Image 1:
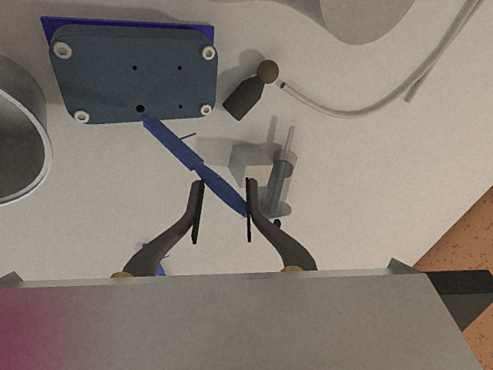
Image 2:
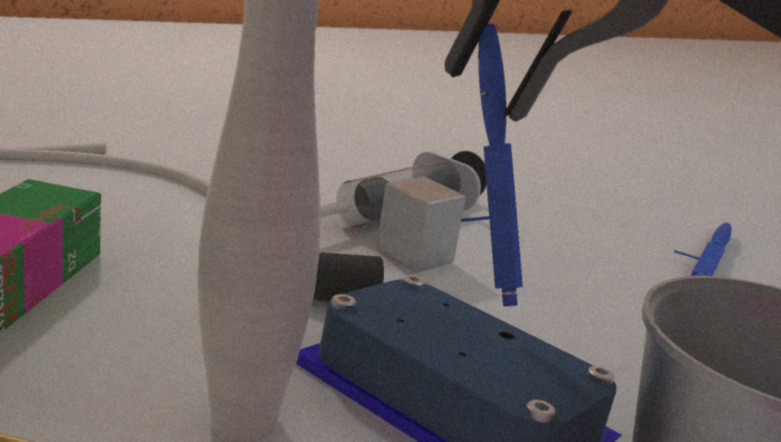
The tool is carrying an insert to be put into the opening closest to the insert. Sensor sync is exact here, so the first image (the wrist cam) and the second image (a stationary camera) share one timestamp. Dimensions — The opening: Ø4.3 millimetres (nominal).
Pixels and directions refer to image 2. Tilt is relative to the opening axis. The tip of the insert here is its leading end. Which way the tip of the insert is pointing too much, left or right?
It points too much to the right.
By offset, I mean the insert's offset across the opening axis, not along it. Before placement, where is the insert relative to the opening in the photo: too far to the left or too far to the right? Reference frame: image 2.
It's too far to the left.
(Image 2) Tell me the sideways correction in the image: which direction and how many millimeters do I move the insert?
Right, 1 mm
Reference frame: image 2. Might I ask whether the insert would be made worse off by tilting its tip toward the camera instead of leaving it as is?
Yes
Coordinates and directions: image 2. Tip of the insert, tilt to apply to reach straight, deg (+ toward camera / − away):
-15.4°
